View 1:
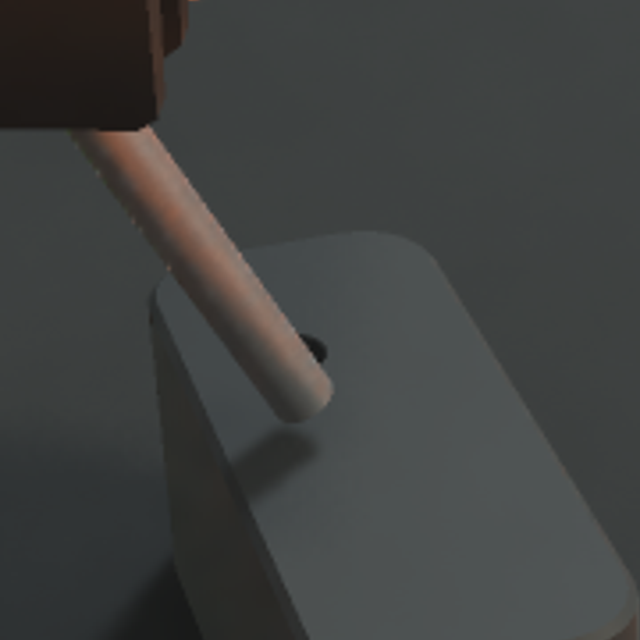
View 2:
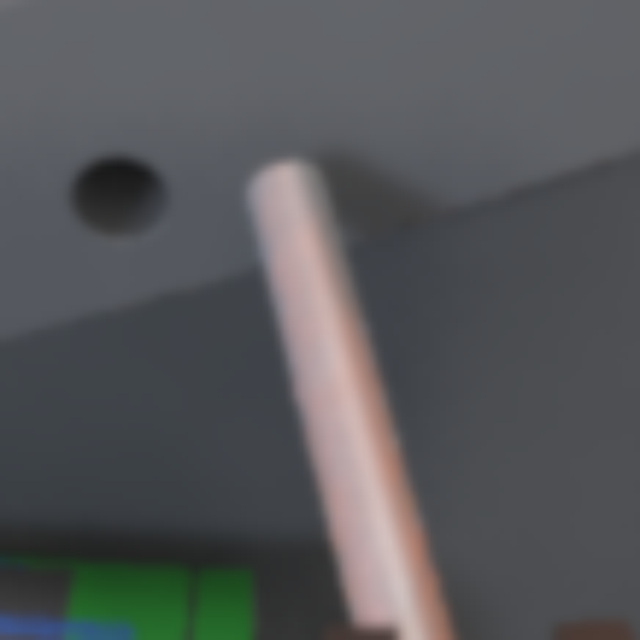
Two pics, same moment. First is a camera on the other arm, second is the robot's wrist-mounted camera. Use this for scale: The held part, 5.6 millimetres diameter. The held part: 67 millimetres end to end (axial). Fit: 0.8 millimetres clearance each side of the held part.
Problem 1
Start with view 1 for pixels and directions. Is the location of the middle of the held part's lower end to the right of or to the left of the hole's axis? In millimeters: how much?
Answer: right, 1.4 mm
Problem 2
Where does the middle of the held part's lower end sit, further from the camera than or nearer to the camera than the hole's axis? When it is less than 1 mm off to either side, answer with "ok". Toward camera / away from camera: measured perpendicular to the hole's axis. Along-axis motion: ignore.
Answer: nearer
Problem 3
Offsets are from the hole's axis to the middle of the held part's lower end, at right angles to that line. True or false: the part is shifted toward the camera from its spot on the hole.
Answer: True
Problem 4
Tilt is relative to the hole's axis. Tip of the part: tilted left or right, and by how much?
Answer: Right by 24°
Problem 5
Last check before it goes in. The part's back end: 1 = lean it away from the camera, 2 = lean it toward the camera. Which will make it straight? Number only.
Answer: 1
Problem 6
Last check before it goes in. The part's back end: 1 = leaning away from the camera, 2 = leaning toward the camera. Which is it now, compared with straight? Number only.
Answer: 2
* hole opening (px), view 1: [285, 354]
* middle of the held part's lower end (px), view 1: [304, 398]
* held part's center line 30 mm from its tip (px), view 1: [132, 163]
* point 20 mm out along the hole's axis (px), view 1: [270, 162]
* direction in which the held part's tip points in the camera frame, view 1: [0.36, 0.66, 0.66]
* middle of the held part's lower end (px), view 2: [285, 186]
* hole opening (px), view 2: [120, 199]
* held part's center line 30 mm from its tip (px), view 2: [384, 560]
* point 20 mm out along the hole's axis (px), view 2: [92, 357]
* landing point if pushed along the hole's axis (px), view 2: [285, 166]
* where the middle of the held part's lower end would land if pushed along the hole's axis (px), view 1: [306, 427]
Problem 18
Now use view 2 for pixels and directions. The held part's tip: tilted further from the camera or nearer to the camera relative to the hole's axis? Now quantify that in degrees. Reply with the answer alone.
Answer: nearer, 22°
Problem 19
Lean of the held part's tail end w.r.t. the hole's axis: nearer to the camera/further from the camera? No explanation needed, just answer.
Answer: further
